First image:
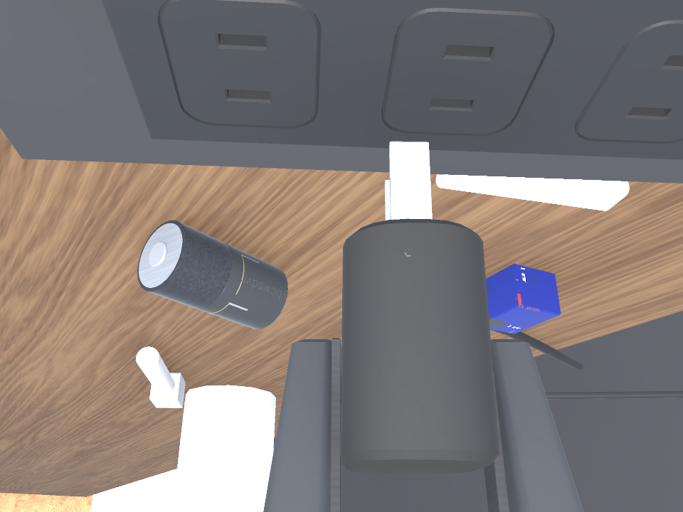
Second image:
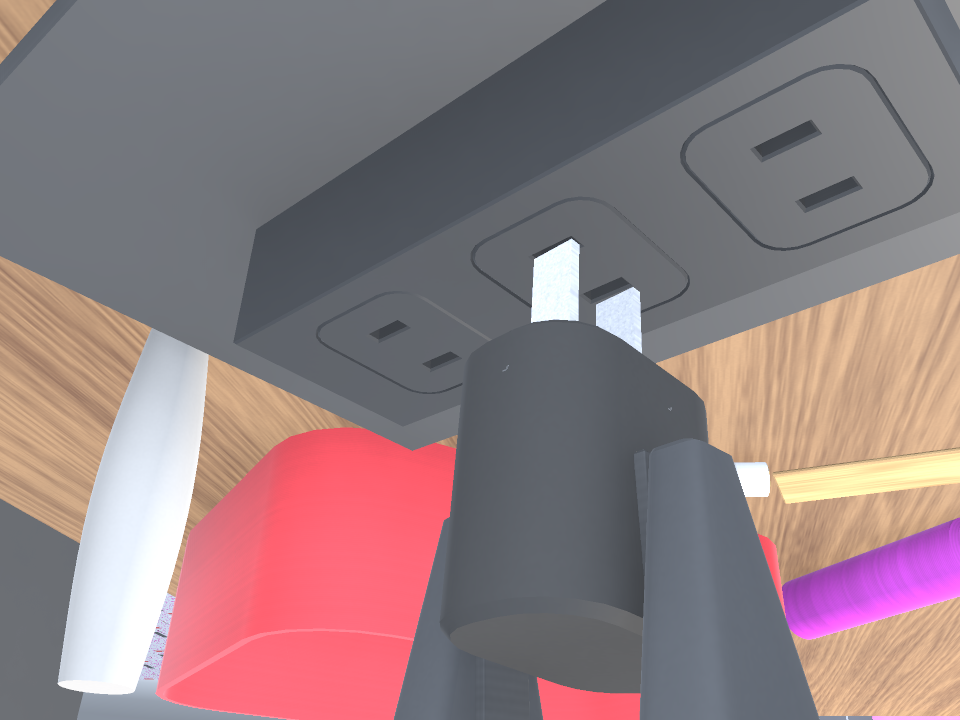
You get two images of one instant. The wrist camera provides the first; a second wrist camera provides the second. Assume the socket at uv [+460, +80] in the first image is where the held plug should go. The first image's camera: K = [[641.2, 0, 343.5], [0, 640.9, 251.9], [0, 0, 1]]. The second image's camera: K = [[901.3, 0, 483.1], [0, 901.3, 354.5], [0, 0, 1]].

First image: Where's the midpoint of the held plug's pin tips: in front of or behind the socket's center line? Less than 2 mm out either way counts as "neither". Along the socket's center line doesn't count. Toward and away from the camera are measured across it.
behind
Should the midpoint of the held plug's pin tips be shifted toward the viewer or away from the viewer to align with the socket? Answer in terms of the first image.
toward
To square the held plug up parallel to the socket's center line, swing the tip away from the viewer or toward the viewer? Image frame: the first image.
away
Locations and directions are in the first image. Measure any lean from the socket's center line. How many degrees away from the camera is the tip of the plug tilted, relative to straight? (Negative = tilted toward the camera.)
-3°
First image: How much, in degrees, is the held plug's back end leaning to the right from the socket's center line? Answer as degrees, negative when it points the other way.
-1
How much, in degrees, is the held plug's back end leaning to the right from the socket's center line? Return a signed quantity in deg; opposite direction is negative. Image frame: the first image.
-1
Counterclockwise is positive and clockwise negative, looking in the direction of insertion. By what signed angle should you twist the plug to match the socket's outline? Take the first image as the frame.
-3°
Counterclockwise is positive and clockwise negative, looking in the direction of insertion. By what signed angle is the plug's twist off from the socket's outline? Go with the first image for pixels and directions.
+3°
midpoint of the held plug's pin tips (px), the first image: (405, 162)
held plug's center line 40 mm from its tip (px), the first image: (412, 397)
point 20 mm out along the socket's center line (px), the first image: (470, 184)
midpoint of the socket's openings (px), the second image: (581, 271)
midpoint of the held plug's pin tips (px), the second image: (587, 273)
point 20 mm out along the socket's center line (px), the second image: (585, 389)
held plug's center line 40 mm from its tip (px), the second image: (585, 565)
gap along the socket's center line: 9.7 mm
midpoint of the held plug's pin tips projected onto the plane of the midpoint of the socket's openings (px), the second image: (586, 216)
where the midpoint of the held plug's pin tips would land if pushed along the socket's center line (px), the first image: (403, 116)
